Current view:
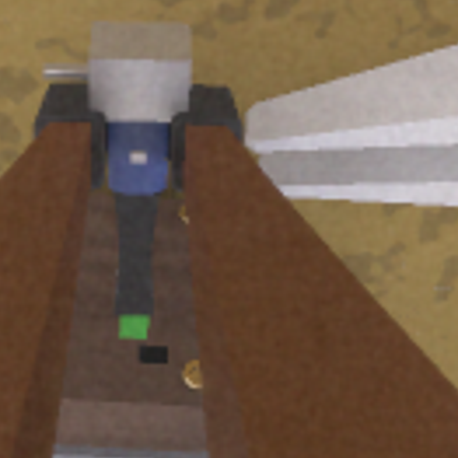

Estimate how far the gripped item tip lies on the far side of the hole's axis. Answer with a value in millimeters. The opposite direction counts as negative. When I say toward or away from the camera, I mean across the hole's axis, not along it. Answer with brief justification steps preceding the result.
Leading end at [133, 330], hole at [153, 354]
Gap along the axis ≈ 9.5 mm
Pushed straight in, it lands at [130, 363]
Its miss has a component of 11.8 px nearer to the camera
Scale that way ≈ 4.73 px/mm
Offset = 11.8 / 4.73 = 2.5 mm
=> -2.5

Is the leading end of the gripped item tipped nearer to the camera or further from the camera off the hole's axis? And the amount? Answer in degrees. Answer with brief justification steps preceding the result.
If it were straight, the gripped item would be seen about 37° from end-on
It's seen about 32° from end-on
Its rear end leans 37 - 32 = 5° nearer to the camera, so its leading end points further from the camera
=> Further, 5°

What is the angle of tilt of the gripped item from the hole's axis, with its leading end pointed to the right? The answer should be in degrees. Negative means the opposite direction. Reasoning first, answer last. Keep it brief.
Leading end at [133, 330]
50 mm back along its center line: [138, 140]
If it were straight, that would be at [151, 124]
The difference has a component of 11.7 px to the left
At about 6.34 px/mm, that's 11.7 / 6.34 = 1.8 mm
Its rear end leans asin(1.8 / 50) = 2° that way, so its leading end points to the right
=> 2

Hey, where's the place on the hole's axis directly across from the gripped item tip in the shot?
[157, 321]
